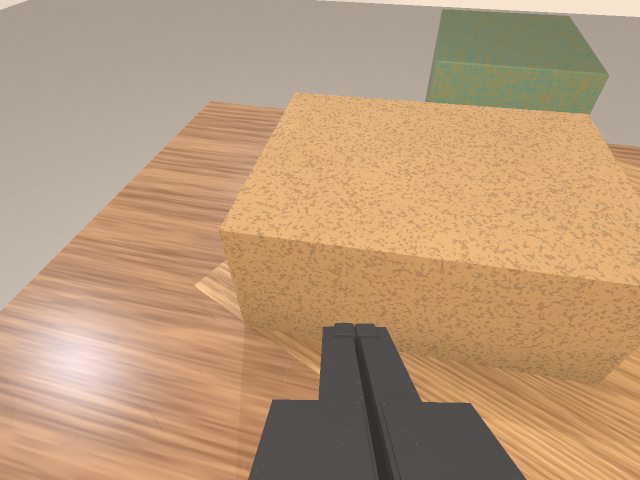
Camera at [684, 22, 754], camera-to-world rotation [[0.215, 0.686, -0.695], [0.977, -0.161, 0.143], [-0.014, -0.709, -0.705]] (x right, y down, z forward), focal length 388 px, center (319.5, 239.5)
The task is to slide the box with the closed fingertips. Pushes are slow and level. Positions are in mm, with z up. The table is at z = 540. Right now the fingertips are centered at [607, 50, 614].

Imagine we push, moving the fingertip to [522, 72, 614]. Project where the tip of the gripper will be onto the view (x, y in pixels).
[349, 204]

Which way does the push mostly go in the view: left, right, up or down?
up

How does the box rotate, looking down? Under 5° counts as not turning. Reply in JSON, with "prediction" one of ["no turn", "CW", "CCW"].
{"prediction": "CW"}

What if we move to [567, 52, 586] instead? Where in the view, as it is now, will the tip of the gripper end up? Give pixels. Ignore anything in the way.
[334, 305]

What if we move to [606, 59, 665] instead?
[387, 251]

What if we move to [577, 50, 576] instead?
[334, 331]

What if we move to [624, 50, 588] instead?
[362, 412]
